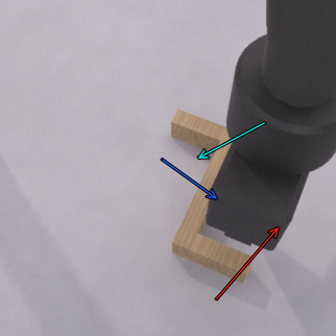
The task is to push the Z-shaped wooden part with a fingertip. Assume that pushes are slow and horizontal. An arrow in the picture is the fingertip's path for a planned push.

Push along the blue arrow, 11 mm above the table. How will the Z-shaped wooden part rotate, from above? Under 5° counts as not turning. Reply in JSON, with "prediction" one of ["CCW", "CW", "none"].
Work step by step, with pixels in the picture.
The push goes from (162, 159) to (215, 198).
In the picture, it goes mostly right.
The center of mass is at (208, 191).
The push's line passes through the center of mass.
Pushing right, through the center of mass, slides it with almost no turn.
Answer: {"prediction": "none"}
